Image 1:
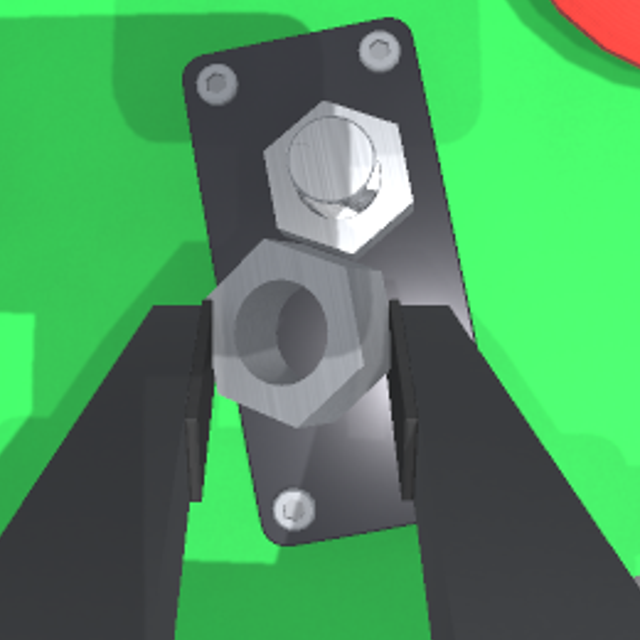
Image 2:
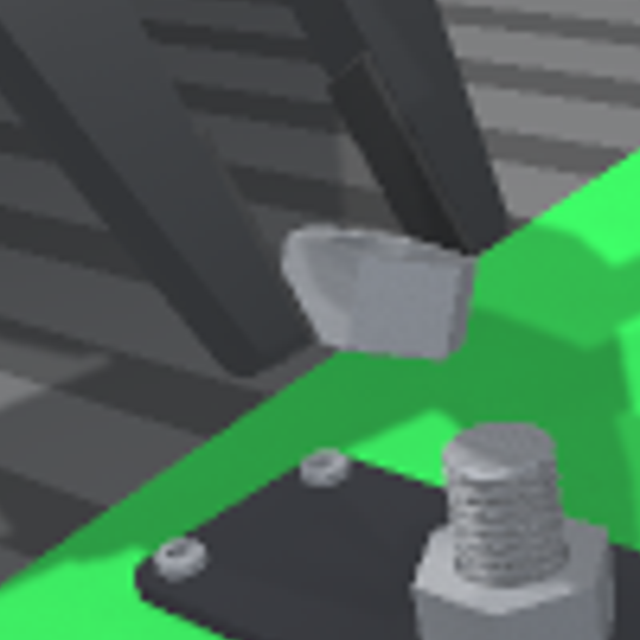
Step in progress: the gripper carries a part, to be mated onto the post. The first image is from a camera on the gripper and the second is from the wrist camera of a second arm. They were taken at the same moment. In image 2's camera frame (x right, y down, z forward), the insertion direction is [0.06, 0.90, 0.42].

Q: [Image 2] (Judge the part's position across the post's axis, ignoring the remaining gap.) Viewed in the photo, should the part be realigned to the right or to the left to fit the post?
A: Right
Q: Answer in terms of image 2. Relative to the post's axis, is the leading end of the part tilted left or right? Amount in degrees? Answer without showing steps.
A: 17° left
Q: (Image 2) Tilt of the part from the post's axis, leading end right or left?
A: Left
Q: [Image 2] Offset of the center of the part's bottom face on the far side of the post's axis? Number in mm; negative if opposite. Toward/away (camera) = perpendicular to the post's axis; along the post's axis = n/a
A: 19.1
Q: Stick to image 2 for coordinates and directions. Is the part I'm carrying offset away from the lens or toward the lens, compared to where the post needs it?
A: It's offset away from the lens.
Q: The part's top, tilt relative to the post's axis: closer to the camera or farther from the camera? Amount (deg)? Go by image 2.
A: 15° farther
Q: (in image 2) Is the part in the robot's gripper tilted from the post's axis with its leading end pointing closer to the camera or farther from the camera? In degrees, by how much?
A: 15° closer
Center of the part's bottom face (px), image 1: [320, 332]
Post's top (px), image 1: [330, 158]
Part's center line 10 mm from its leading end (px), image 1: [280, 332]
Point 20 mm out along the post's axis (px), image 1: [317, 126]
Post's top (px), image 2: [497, 446]
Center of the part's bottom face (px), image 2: [369, 337]
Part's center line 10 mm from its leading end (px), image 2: [384, 248]
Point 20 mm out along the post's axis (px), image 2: [476, 267]
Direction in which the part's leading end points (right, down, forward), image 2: [-0.18, 0.97, 0.13]
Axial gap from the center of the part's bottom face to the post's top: 5.3 mm
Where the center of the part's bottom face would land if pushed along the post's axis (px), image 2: [376, 380]
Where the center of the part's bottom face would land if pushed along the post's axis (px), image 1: [323, 334]
